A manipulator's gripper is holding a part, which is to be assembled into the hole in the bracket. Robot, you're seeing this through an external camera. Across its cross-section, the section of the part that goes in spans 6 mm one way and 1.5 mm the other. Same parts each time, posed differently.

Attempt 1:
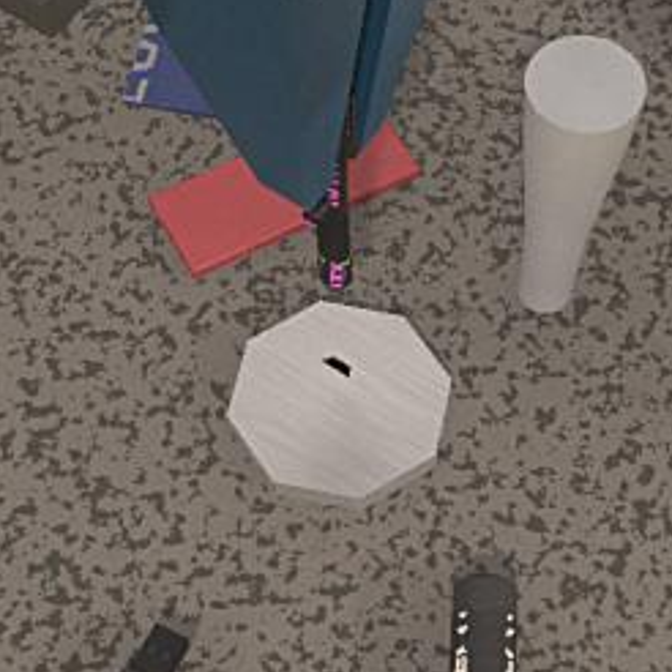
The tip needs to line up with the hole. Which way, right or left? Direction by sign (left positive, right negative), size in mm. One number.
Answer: 0.0
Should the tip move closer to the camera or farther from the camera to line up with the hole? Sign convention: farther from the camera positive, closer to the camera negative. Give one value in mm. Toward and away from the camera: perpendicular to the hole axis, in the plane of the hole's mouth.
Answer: 0.0
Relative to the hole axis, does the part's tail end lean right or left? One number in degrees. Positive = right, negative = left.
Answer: 0
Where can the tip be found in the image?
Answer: [335, 292]

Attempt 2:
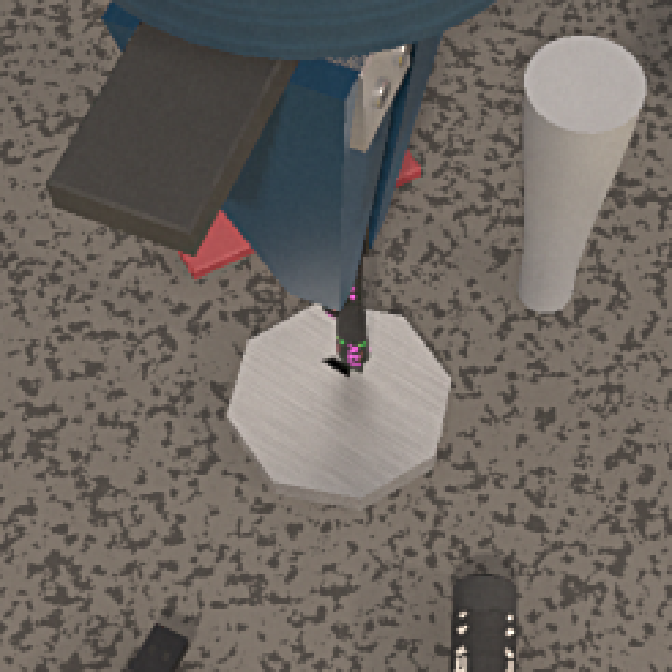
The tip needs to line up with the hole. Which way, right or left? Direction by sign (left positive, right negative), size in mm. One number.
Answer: 3.4
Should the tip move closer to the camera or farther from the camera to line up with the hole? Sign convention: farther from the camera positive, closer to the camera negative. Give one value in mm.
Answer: 1.7
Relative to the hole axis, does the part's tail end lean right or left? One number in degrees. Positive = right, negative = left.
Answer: -1
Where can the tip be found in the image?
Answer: [353, 367]

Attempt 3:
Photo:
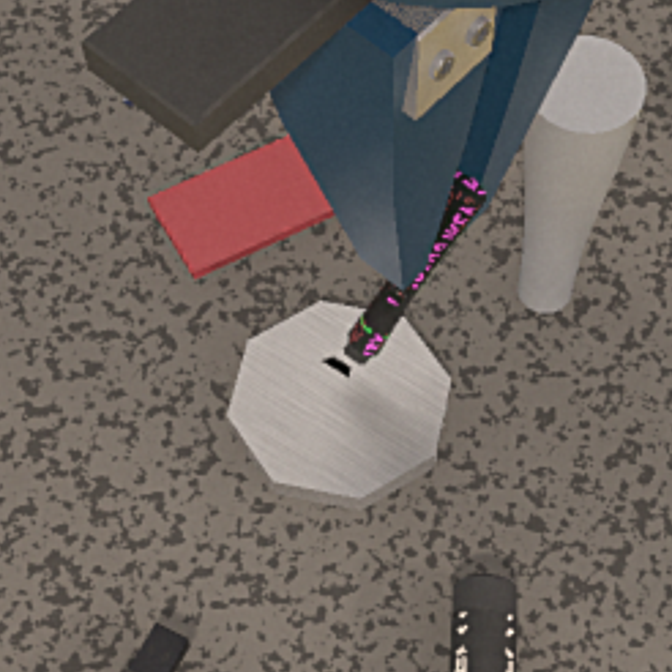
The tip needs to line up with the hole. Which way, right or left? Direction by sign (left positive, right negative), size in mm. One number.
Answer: 3.4
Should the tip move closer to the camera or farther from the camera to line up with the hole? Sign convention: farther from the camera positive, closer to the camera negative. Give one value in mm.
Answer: 2.3
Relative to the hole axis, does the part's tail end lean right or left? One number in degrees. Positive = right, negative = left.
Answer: 21
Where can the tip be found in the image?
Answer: [353, 358]

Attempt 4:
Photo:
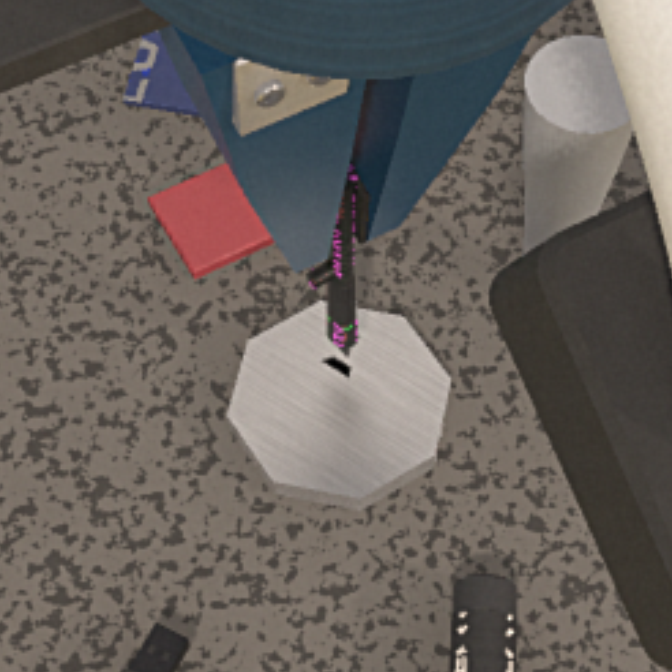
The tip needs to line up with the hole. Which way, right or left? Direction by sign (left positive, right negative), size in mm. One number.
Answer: 1.1
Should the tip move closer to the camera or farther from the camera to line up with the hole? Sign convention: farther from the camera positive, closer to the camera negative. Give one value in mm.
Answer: 1.1
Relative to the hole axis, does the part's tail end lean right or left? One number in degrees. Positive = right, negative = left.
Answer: 0
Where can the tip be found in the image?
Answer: [342, 350]

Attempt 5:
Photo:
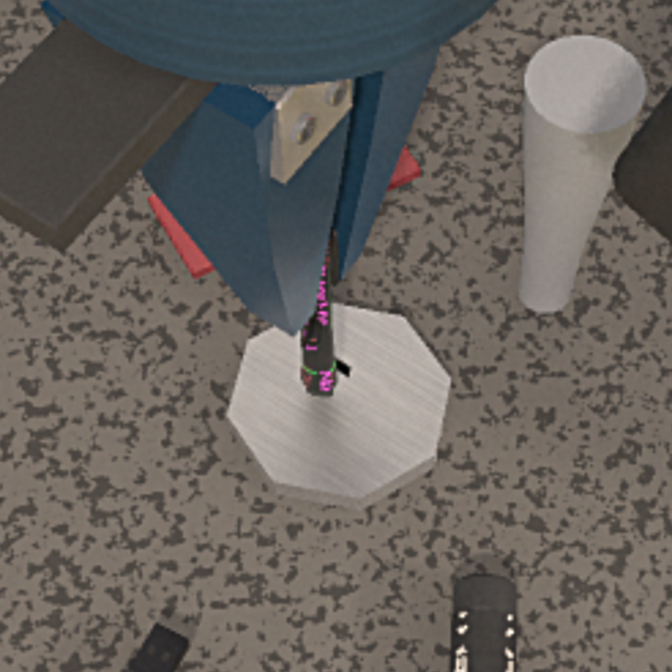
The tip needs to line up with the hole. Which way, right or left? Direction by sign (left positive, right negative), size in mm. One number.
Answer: -4.4
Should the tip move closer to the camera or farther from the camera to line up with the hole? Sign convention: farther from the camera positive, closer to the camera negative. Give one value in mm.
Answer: 7.7
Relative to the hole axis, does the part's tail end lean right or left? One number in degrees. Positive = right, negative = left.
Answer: 0
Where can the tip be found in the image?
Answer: [320, 394]

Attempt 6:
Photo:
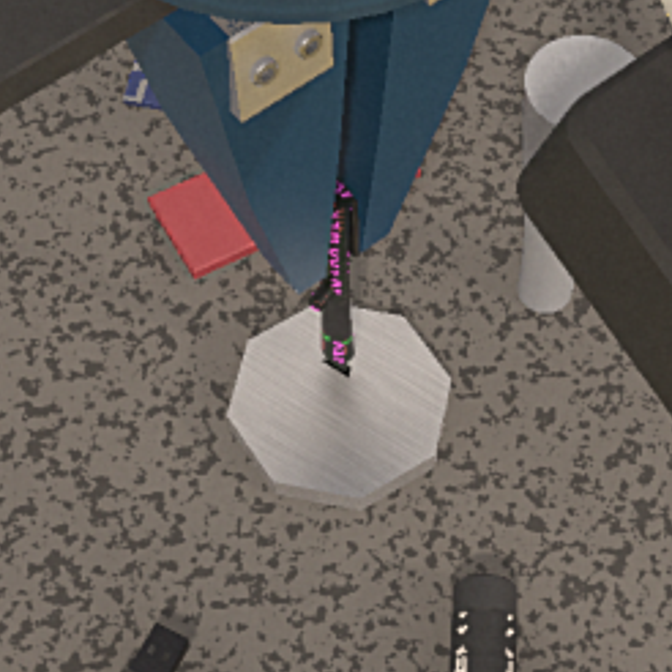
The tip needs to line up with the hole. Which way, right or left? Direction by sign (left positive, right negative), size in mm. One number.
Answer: 0.0
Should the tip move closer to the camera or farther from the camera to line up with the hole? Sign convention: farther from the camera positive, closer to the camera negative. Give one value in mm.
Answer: 0.1
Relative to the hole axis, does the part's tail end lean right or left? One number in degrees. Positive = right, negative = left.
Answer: 0
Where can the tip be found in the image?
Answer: [338, 365]

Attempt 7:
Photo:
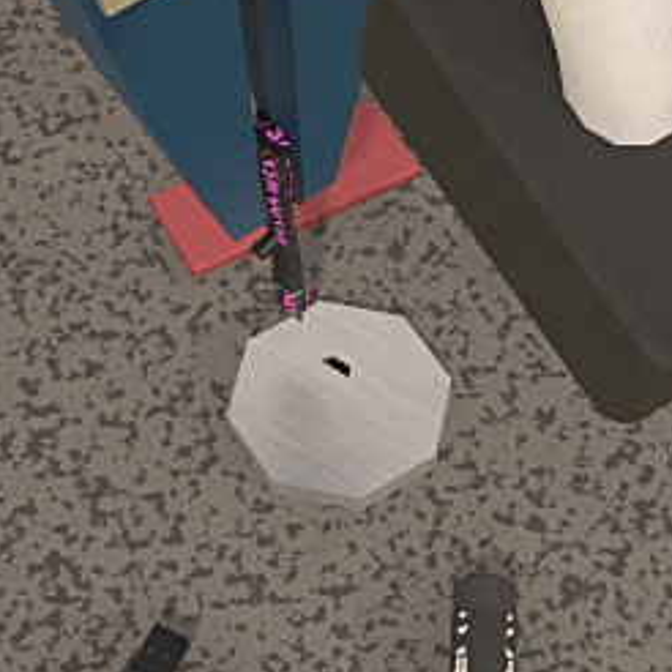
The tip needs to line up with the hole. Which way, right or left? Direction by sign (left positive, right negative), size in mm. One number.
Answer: -9.1
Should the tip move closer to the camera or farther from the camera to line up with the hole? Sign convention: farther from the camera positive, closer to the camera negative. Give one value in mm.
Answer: -4.8
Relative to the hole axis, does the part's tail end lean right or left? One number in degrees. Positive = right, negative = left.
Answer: -2
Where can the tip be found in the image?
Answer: [294, 315]

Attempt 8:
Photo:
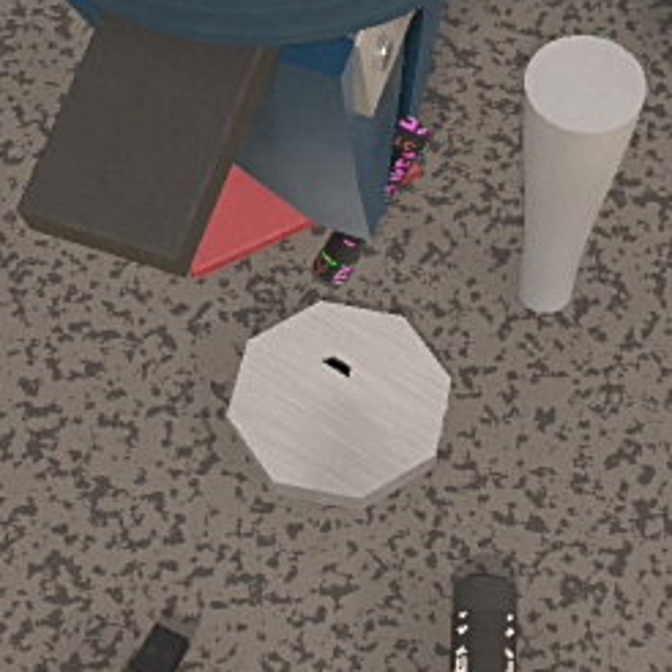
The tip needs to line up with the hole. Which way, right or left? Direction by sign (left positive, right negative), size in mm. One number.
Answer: -2.2
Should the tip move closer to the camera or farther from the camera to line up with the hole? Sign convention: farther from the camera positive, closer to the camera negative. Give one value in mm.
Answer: -3.8
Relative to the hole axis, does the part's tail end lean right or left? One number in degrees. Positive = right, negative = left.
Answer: 14
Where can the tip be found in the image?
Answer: [324, 283]
